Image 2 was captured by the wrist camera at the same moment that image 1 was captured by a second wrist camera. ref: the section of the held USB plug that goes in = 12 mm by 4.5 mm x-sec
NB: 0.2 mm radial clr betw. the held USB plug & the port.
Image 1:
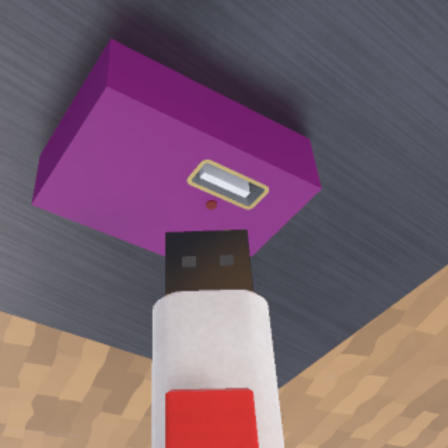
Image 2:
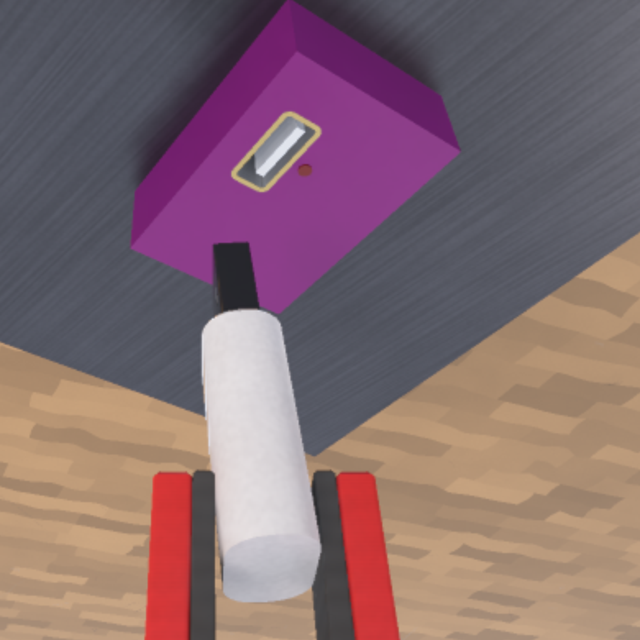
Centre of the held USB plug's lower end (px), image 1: (206, 239)
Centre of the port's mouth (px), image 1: (228, 185)
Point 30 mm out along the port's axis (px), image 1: (243, 328)
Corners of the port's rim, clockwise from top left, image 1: (206, 161), (266, 189), (249, 207), (190, 181)
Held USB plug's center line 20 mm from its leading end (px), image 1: (212, 360)
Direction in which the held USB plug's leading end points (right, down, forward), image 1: [0.00, -0.78, 0.63]
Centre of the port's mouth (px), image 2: (275, 153)
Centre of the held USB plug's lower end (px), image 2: (229, 274)
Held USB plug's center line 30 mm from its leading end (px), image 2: (259, 489)
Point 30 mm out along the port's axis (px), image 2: (291, 319)
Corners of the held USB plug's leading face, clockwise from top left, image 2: (212, 242), (249, 240), (245, 303), (212, 305)
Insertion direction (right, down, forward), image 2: [-0.01, -0.71, 0.70]
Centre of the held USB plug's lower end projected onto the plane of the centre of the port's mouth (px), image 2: (226, 179)
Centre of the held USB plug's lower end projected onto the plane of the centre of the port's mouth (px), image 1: (200, 157)
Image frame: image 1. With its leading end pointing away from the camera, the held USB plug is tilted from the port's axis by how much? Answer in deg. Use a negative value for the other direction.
-4.3
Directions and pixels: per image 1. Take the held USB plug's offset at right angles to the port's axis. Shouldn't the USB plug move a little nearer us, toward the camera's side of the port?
No
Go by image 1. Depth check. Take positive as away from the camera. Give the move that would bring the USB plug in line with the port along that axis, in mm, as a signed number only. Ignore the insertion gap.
+7.0
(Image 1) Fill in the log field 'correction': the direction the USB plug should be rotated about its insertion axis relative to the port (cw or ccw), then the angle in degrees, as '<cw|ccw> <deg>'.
cw 33.7
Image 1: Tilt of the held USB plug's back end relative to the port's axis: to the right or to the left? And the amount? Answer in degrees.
Left, 0.8 degrees
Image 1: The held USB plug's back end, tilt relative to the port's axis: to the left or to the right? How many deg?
Left, 0.8 degrees
